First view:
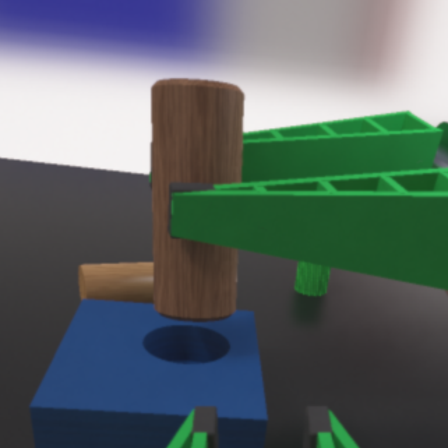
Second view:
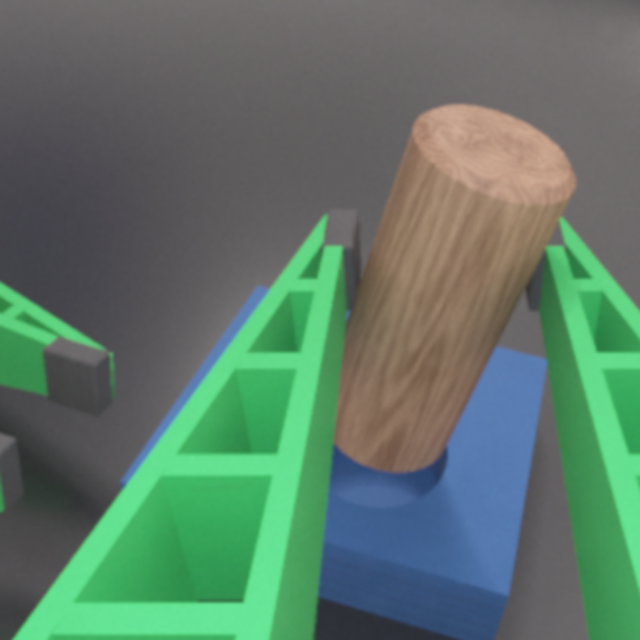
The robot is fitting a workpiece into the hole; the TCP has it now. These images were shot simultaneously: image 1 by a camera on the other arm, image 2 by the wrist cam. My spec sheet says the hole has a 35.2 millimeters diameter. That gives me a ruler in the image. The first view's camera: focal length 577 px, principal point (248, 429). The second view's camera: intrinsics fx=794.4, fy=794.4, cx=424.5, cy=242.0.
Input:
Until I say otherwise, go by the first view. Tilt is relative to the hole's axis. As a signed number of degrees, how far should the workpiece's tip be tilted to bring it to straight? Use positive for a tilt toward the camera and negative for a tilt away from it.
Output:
-10°

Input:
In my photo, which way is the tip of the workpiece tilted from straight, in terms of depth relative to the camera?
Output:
Toward the camera

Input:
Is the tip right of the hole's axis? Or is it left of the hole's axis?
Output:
right

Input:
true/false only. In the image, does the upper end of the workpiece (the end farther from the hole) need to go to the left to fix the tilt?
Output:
false

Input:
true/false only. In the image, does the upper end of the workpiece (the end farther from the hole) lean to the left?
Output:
true
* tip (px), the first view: (195, 313)
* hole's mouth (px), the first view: (186, 343)
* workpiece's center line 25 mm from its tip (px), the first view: (195, 247)
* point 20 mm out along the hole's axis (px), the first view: (188, 296)
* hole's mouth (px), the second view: (378, 447)
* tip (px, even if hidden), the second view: (382, 421)
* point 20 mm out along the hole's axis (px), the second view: (385, 391)
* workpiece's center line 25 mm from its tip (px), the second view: (414, 347)
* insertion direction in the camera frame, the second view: [-0.12, 0.81, 0.57]
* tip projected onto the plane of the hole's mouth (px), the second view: (378, 456)
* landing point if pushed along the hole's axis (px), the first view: (193, 342)
